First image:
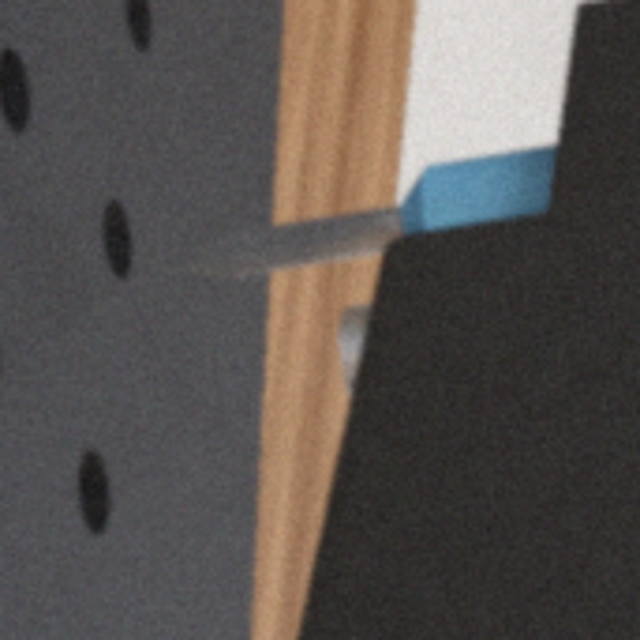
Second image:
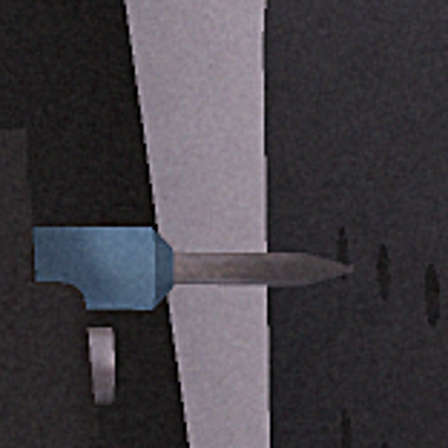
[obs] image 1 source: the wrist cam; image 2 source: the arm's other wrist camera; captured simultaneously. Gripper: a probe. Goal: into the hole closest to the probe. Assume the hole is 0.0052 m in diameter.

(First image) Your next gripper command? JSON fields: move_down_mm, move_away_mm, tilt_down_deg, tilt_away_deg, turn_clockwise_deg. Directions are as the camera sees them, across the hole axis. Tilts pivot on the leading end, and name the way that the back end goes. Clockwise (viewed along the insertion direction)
{"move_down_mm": -2.1, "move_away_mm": 0.7, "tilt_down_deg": 1, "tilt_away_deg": -2, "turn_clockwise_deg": 0}
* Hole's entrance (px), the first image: (117, 239)
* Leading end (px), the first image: (165, 265)
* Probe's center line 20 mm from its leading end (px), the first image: (470, 216)
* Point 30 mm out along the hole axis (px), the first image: (570, 169)
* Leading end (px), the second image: (352, 269)
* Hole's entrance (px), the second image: (383, 272)
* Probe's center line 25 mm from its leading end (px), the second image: (70, 267)
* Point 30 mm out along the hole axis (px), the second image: (48, 278)
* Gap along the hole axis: 3.2 mm
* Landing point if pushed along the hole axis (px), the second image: (388, 268)
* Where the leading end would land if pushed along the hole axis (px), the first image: (118, 273)
